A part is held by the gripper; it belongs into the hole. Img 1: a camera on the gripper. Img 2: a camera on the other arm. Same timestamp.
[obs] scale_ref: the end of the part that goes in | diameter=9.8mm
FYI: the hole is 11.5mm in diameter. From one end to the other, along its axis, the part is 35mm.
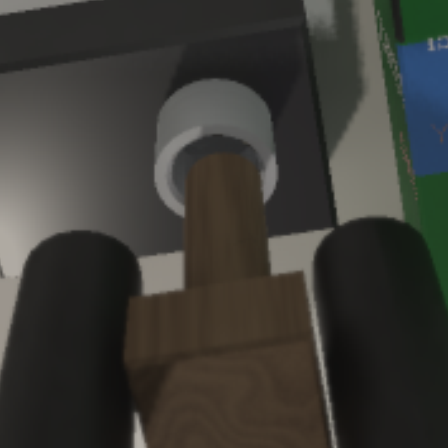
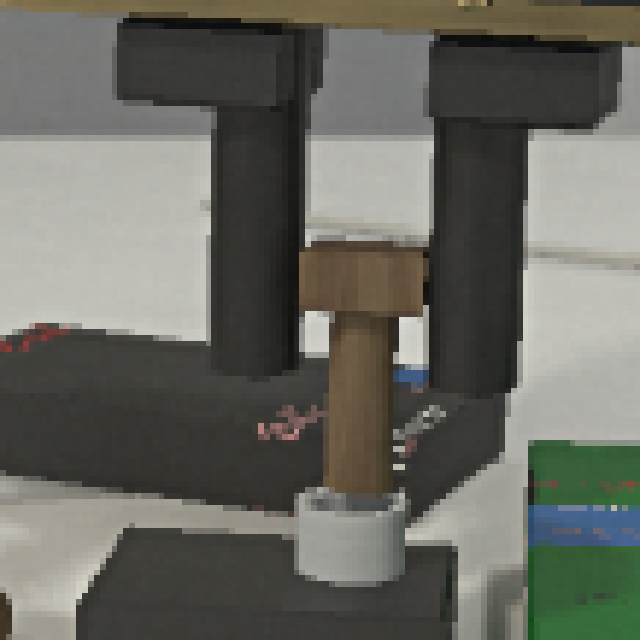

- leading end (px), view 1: (223, 185)
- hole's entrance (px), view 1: (216, 175)
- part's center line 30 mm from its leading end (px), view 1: (231, 381)
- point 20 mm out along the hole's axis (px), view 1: (219, 298)
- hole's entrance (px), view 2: (351, 501)
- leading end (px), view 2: (358, 488)
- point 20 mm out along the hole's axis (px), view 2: (354, 364)
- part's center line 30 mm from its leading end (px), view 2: (366, 279)
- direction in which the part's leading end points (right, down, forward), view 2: [-0.06, 1.00, 0.04]
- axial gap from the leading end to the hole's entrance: 2.0 mm
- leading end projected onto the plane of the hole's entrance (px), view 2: (357, 501)
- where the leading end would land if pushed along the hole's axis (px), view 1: (222, 175)
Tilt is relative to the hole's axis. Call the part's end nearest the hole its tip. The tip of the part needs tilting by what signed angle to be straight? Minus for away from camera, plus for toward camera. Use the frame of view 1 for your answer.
+3.5°
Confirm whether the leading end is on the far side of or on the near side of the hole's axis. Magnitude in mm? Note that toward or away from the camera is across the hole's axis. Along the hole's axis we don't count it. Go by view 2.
near side, 0.2 mm
